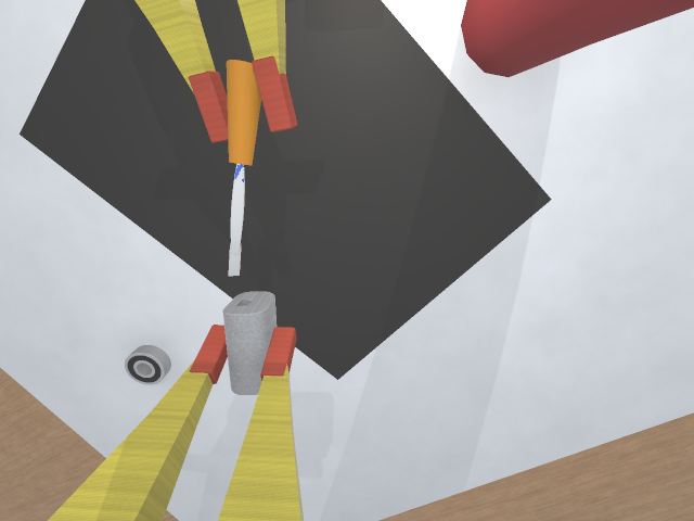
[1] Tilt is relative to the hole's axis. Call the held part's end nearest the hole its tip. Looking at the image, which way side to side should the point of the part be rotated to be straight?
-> Right
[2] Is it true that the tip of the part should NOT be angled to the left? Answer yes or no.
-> yes
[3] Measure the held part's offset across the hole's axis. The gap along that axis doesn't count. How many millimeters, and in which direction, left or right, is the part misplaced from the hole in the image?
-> 3 mm, left
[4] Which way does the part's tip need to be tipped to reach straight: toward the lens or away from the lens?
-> Toward the lens, by 3°.
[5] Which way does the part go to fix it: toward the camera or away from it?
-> Toward the camera, 10 mm.
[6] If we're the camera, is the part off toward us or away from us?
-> away from us
